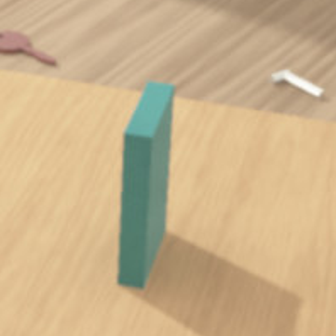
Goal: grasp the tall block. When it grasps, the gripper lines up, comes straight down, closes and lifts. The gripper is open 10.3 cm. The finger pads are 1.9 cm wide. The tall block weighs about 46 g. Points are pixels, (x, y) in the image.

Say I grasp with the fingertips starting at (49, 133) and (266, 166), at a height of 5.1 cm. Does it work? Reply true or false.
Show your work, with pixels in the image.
Way in: clear.
The fingers overlap it by 3.0 cm from their tips.
Width at the pads: 1.2 cm
Once gripped, the pads press on it head-on.
Weight: about 46 g
Center of mass: (146, 184), 1.6 cm horizontally from the middle of where it's gripped
The pads can hold that.
Answer: true
